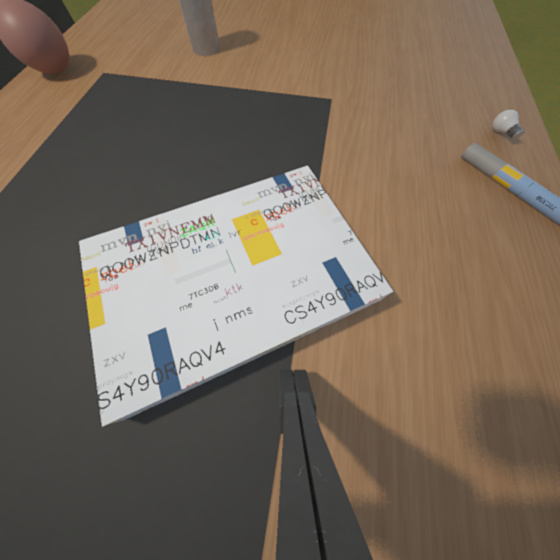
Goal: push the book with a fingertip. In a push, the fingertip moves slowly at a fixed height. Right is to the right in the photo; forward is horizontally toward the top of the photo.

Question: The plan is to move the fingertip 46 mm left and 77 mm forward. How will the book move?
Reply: It slides along with almost no turn.

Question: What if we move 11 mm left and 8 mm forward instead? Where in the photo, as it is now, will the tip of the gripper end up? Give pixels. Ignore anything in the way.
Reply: (277, 368)
